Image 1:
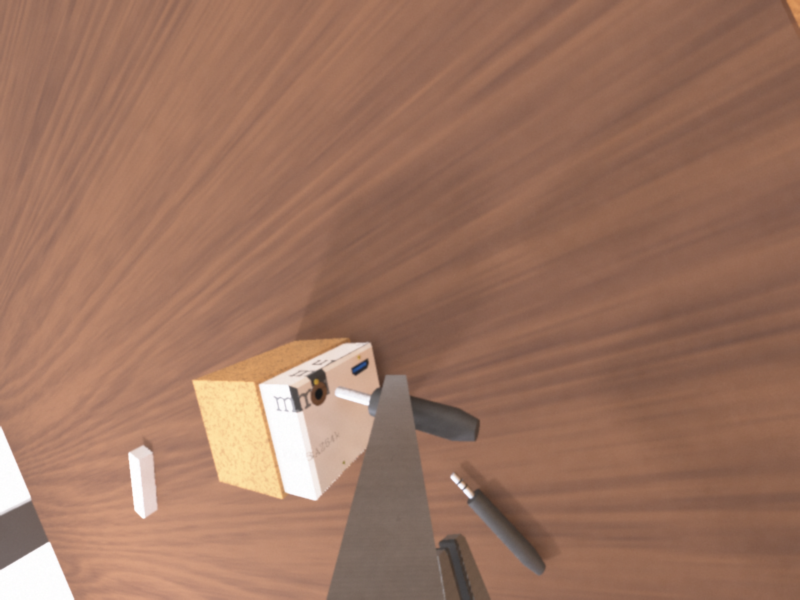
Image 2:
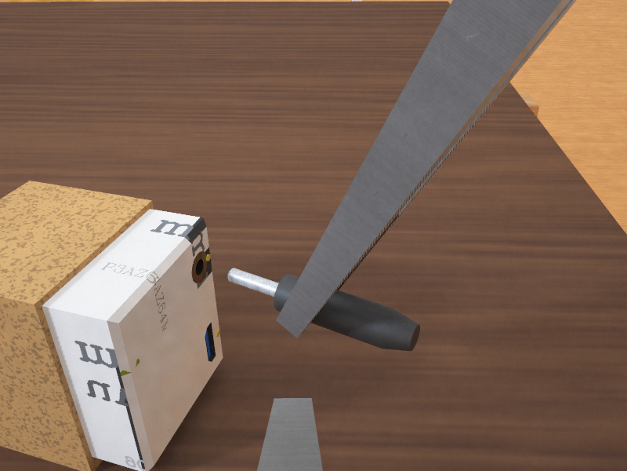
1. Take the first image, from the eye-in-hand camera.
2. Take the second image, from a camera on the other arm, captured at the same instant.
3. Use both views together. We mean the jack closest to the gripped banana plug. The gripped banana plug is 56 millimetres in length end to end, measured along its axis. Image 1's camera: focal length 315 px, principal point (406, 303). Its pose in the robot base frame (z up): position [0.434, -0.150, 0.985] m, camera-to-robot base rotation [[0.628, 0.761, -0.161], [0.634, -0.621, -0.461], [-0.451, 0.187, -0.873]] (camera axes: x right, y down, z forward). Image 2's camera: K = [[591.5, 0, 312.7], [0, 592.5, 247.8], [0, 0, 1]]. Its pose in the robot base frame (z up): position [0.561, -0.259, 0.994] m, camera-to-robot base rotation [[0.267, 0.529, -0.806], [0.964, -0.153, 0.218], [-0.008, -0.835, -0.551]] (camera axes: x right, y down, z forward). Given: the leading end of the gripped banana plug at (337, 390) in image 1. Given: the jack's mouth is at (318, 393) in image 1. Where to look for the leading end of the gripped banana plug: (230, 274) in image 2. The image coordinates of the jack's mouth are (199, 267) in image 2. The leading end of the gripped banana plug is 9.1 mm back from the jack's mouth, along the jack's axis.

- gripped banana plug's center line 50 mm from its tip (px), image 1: (459, 425)
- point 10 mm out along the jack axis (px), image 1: (337, 394)
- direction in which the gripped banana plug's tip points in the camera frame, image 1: [-0.89, -0.10, 0.44]
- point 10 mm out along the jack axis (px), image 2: (231, 273)
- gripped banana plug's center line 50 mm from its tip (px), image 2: (393, 330)
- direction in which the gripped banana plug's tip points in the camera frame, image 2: [-0.87, -0.26, 0.42]
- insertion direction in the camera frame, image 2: [-0.95, -0.16, 0.26]
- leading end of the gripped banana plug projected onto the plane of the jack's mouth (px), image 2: (201, 268)
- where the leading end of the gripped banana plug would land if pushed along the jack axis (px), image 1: (320, 390)
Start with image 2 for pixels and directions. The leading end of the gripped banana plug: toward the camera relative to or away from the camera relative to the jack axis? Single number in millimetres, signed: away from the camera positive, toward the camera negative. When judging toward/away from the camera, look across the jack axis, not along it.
+1.6
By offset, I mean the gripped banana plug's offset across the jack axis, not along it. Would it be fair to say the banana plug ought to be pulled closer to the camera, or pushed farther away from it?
pulled
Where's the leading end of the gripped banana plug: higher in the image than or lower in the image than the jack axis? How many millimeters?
lower, 0.3 mm
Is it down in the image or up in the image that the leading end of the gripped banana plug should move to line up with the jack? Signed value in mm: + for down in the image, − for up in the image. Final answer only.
-0.3
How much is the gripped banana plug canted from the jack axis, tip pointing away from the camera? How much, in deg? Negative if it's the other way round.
+9
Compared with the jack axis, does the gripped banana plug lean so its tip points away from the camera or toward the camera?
away
